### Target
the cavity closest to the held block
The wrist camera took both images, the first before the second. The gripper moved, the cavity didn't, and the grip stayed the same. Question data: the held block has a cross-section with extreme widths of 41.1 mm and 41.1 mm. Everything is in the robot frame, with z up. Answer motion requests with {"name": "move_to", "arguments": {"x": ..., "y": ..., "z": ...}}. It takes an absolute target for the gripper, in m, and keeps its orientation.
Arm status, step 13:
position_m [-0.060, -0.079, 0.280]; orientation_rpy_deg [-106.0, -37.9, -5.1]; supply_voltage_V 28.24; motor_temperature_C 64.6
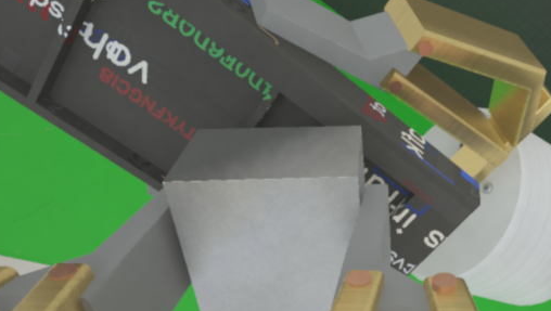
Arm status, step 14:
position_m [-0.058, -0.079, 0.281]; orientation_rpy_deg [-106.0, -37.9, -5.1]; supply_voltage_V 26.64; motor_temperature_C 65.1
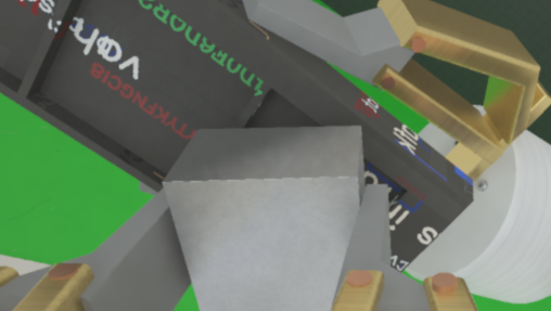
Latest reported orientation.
[-106.0, -37.9, -5.1]
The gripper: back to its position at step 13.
{"name": "move_to", "arguments": {"x": -0.060, "y": -0.079, "z": 0.280}}
